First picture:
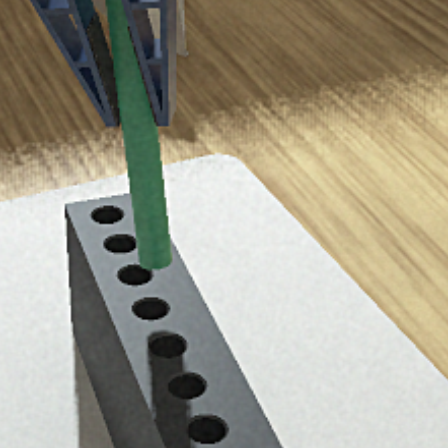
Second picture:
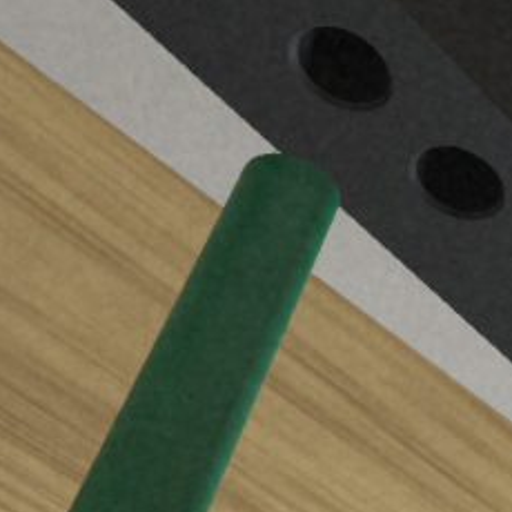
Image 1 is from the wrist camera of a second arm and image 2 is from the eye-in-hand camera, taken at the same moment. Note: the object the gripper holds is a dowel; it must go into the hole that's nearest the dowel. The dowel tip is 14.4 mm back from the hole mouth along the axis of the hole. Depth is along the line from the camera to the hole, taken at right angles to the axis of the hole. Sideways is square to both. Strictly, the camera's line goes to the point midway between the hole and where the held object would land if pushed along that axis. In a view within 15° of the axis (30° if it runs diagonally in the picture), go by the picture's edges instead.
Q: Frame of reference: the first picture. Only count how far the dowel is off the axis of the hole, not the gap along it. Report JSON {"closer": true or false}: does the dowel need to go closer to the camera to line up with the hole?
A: {"closer": true}
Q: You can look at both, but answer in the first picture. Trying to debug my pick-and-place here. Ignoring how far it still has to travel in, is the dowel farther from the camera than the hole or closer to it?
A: Farther
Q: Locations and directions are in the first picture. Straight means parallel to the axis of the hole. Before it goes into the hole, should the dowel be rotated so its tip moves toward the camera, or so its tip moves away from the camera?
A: It should be rotated so its tip moves away from the camera.
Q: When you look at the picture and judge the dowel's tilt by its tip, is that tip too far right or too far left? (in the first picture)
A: The tip is too far right.
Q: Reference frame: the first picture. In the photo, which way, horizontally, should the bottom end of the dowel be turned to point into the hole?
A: Left
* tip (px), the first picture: [155, 260]
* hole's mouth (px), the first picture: [150, 308]
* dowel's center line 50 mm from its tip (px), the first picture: [136, 101]
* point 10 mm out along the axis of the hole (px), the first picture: [150, 280]
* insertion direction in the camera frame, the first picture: [0.07, 0.79, 0.60]
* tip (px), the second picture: [291, 189]
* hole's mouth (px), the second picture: [340, 69]
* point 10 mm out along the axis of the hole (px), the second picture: [301, 130]
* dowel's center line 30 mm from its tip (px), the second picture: [178, 430]
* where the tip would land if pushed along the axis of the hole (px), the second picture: [347, 99]
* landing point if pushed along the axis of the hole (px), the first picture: [155, 300]
